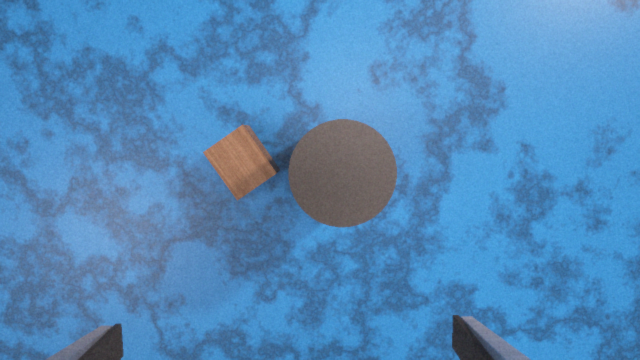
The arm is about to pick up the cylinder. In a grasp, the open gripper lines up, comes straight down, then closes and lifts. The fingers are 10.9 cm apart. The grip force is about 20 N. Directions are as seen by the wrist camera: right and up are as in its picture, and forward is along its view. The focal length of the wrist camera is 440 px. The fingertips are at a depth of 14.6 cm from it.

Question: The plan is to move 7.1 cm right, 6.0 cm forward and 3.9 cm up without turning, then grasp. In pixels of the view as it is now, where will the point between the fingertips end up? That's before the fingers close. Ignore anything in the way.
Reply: (448, 205)

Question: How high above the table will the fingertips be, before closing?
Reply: 4.2 cm

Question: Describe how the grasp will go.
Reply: A finger hits the cylinder on the way in.

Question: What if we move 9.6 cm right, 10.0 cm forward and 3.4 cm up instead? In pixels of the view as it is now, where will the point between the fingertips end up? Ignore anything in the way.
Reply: (472, 211)

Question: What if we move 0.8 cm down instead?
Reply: (288, 359)
